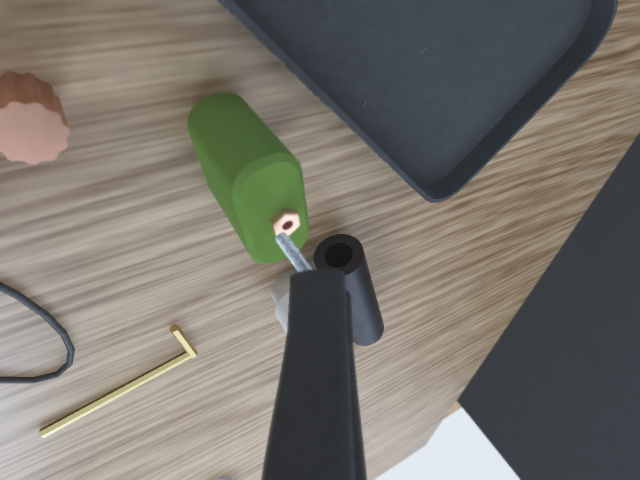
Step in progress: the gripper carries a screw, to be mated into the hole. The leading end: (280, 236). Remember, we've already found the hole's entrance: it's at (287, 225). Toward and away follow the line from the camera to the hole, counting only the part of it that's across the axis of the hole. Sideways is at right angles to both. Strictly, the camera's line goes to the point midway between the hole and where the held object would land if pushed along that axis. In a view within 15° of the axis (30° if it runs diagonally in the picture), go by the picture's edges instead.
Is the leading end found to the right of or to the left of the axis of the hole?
Left
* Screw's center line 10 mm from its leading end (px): (295, 256)
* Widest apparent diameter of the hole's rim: 13 px
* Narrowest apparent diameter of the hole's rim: 8 px
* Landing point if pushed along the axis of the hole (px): (277, 231)
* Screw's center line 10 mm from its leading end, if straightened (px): (295, 256)
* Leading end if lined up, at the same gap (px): (291, 230)
